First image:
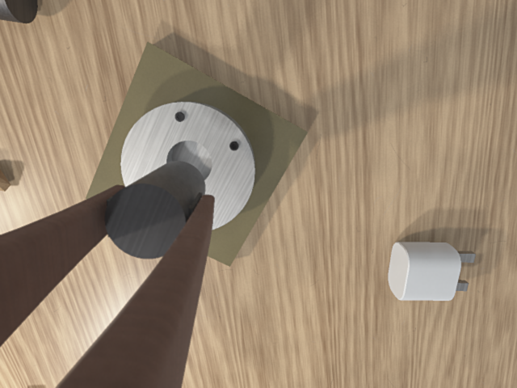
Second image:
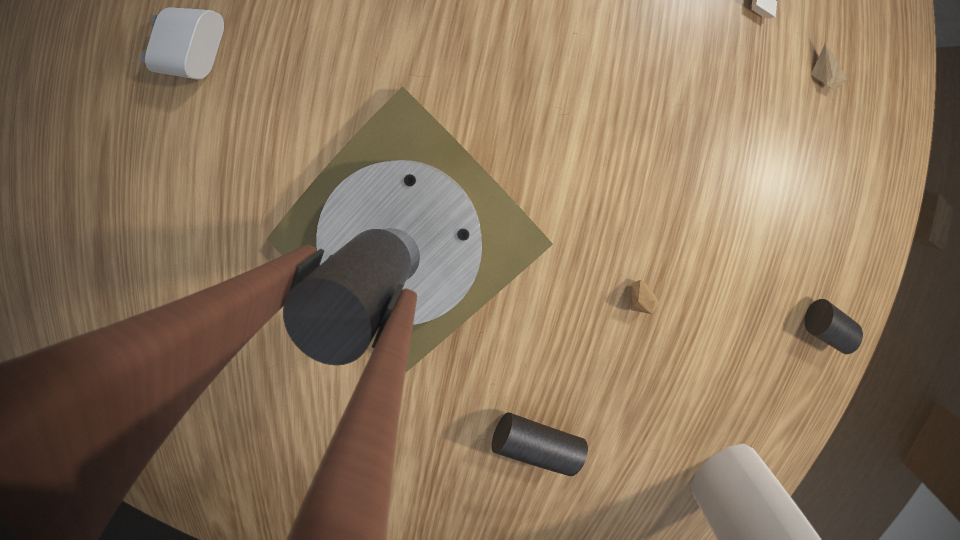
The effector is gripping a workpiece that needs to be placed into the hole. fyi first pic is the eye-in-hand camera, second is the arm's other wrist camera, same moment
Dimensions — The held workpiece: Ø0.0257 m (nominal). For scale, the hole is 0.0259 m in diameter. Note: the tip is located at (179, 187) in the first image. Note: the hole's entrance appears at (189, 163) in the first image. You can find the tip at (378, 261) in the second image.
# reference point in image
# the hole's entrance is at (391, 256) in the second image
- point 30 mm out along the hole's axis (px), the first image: (175, 176)
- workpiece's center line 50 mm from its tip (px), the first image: (147, 220)
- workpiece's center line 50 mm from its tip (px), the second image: (328, 320)
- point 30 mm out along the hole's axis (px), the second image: (376, 276)
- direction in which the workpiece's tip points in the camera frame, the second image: [0.06, -0.34, 0.94]
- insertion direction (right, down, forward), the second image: [0.00, -0.30, 0.95]
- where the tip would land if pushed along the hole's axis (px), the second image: (392, 243)
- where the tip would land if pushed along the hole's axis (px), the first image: (191, 173)
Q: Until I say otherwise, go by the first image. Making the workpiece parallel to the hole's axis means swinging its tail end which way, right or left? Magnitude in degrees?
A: left, 2.4°
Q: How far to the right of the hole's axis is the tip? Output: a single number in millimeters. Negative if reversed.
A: 0.9
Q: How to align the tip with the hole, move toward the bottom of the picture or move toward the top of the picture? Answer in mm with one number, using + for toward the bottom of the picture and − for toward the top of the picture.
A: -5.7
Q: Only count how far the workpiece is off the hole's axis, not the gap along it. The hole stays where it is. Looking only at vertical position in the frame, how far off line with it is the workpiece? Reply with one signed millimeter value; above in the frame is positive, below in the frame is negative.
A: -5.7 mm
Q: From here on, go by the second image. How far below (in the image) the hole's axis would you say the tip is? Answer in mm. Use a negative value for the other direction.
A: -5.7
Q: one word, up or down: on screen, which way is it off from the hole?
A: up
